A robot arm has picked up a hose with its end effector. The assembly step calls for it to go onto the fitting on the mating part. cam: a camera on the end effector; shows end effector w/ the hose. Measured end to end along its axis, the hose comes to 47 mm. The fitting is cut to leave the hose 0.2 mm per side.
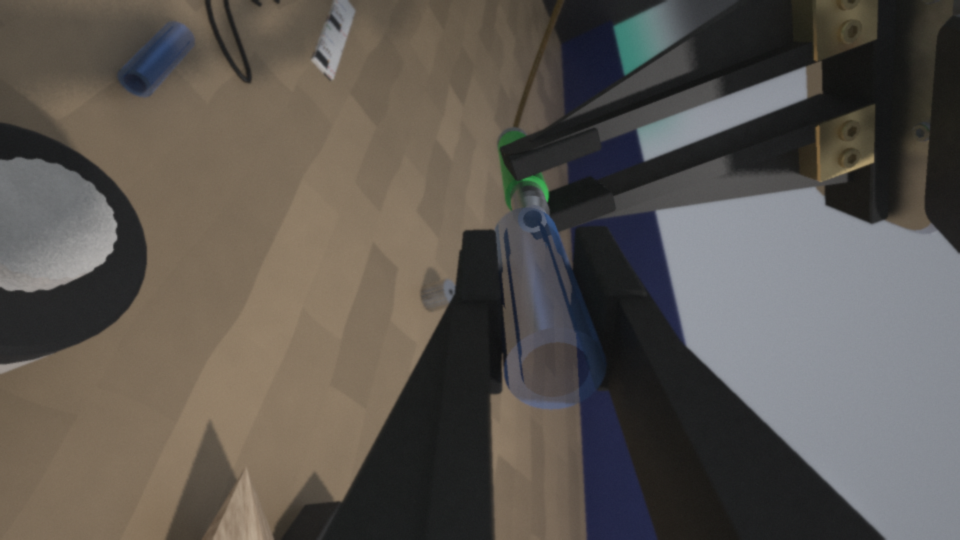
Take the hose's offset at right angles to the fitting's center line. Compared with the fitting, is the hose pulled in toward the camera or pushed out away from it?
Pulled in
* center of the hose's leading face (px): (525, 237)
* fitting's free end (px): (532, 219)
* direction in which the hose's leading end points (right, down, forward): [-0.02, -0.46, 0.89]
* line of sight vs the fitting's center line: 23 degrees
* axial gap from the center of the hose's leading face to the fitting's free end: 11.1 mm
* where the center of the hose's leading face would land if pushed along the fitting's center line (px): (521, 218)
